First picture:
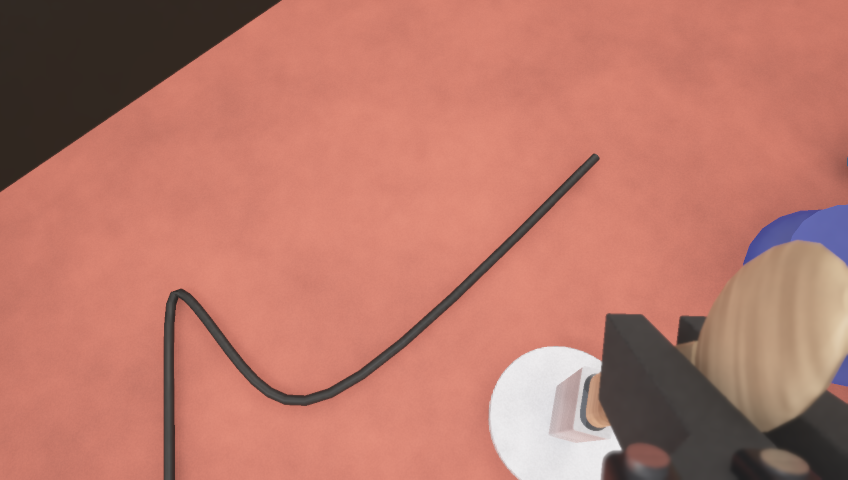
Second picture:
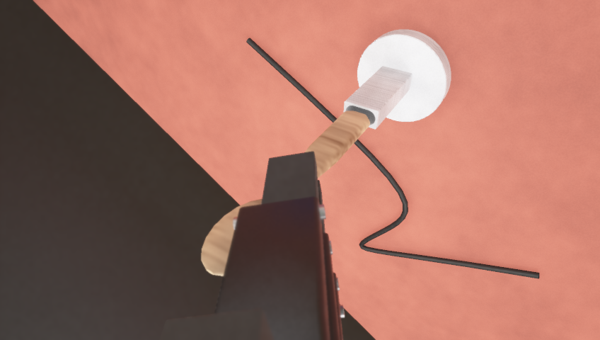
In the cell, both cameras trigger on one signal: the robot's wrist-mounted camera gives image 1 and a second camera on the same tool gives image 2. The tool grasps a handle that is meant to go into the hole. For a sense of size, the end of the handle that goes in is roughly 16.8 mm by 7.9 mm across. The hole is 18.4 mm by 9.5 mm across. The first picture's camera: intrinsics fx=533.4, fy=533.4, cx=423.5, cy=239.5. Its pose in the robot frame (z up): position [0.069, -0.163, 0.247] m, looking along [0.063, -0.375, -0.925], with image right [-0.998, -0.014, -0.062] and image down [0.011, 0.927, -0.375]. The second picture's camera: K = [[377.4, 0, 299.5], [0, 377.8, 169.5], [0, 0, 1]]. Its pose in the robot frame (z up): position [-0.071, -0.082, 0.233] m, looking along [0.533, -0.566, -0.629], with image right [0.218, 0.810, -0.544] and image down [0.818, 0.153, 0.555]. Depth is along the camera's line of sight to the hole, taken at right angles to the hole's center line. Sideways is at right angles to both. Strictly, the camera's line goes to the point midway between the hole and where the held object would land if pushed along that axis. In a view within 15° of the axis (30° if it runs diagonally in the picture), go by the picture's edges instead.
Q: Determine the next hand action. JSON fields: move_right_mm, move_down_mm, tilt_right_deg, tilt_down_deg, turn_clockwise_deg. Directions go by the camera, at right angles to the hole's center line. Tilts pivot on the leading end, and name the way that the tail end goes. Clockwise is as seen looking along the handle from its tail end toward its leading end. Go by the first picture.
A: {"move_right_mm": 0.0, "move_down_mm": 0.0, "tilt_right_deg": 0, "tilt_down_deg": 0, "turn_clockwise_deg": 0}
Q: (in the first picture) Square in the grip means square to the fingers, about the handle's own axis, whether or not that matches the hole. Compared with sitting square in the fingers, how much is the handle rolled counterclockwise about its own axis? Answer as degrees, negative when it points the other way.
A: -12
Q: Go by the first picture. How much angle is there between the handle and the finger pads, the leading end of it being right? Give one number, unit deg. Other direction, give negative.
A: 1
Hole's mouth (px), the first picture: (596, 401)
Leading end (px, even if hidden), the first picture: (597, 401)
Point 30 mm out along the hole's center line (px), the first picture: (622, 391)
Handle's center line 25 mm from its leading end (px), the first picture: (618, 392)
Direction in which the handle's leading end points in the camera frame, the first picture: [0.06, 0.37, 0.93]
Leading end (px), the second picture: (359, 116)
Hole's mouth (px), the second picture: (360, 115)
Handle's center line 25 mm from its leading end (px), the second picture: (337, 138)
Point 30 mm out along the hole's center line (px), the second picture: (334, 142)
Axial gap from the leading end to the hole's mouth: 1 mm
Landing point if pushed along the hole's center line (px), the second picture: (360, 115)
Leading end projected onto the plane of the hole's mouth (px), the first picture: (596, 401)
